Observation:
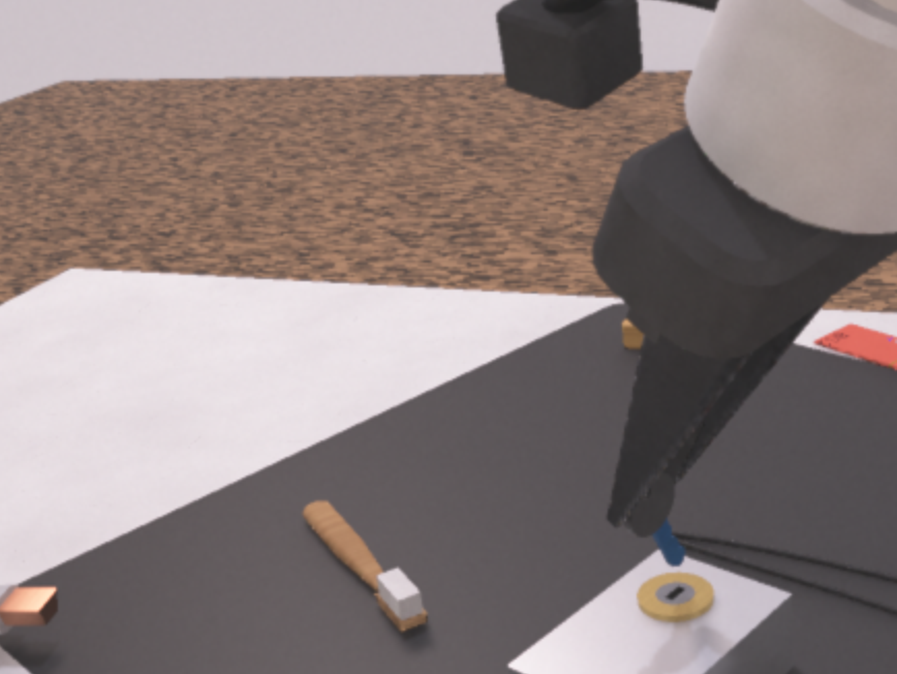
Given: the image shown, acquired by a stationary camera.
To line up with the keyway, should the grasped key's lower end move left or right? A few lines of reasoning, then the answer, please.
Tip at (678, 561), keyway at (675, 593)
Gap along the axis ≈ 11.6 mm
Pushed straight in, it lands at (681, 591)
Its miss has a component of 6.1 px right
Scale that way ≈ 2.97 px/mm
Offset = 6.1 / 2.97 = 2.1 mm
=> left
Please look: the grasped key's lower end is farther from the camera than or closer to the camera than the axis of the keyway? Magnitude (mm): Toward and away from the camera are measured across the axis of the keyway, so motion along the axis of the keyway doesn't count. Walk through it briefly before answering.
Tip at (678, 561), keyway at (675, 593)
Gap along the axis ≈ 11.6 mm
Pushed straight in, it lands at (681, 591)
Its miss has a component of 1.8 px farther from the camera
Scale that way ≈ 1.68 px/mm
Offset = 1.8 / 1.68 = 1.1 mm
=> farther, 1.1 mm
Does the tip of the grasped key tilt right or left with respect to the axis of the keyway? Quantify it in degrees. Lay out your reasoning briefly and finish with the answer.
Tip at (678, 561)
30 mm back along its center line: (653, 511)
If it were straight, that would be at (672, 483)
The difference has a component of 21.7 px left
At about 3.11 px/mm, that's 21.7 / 3.11 = 7.0 mm
Its tail end leans asin(7.0 / 30) = 13° that way, so its tip points right
=> right, 13 deg
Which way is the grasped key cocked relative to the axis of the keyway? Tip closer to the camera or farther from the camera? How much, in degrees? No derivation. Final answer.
farther, 23 deg
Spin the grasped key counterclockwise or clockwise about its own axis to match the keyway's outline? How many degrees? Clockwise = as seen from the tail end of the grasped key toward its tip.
Hard to tell from this view: probably between 18 deg clockwise and 22 deg counterclockwise. I'd look again from closer, or from another side.
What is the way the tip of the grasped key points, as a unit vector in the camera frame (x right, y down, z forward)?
[0.34, 0.64, 0.69]
